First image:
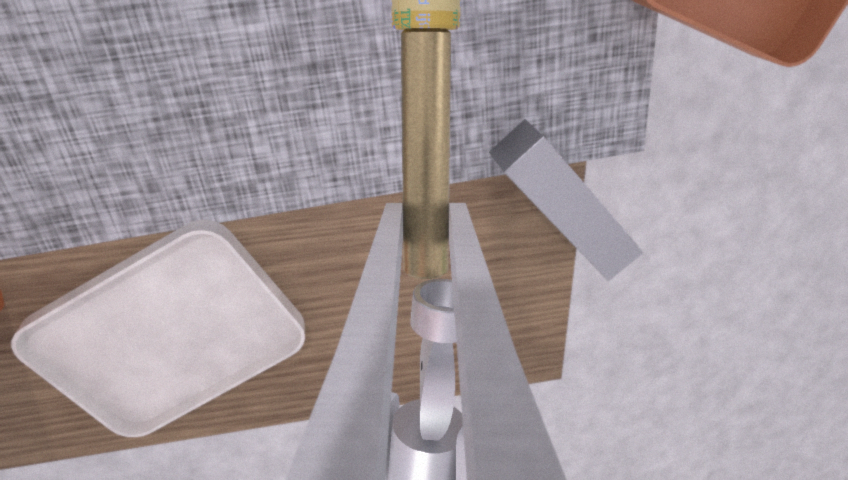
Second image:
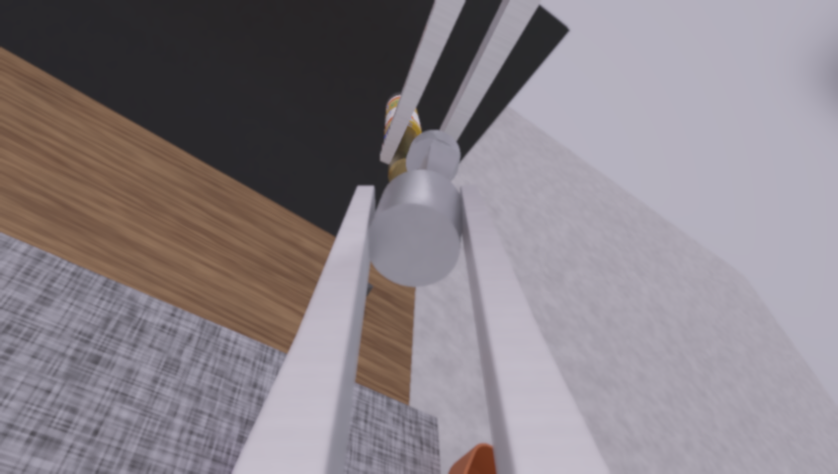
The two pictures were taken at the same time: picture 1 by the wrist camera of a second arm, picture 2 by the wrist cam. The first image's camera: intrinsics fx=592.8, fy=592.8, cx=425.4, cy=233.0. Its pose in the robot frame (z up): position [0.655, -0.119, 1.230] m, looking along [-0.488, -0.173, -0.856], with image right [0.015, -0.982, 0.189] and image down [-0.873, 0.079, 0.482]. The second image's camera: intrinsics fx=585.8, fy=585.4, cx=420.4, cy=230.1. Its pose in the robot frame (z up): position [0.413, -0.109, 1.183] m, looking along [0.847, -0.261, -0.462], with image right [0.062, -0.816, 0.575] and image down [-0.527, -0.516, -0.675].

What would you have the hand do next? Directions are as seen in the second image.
Swing the grasped piece's back end 8.2 degrees right and 6.0 degrees up in the image, pivoting on its leading end. Move the grasped piece 8.4 mm left and 7.4 mm down in the image. Then guide it straight on.
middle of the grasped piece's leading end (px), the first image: (445, 294)
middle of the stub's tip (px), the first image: (425, 272)
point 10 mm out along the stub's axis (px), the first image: (425, 309)
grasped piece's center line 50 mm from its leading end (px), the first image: (427, 453)
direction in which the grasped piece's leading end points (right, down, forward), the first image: [0.09, -0.90, -0.42]
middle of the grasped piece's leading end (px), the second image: (434, 154)
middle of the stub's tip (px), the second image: (406, 176)
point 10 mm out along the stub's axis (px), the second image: (407, 185)
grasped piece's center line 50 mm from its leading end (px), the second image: (417, 227)
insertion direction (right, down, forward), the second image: [-0.04, -0.35, 0.94]
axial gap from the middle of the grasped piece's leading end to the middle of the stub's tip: 1.8 mm
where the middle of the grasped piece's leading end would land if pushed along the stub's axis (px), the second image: (434, 153)
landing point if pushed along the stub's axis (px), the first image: (445, 287)

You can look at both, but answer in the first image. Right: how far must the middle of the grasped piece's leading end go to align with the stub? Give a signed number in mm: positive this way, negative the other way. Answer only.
-4.8
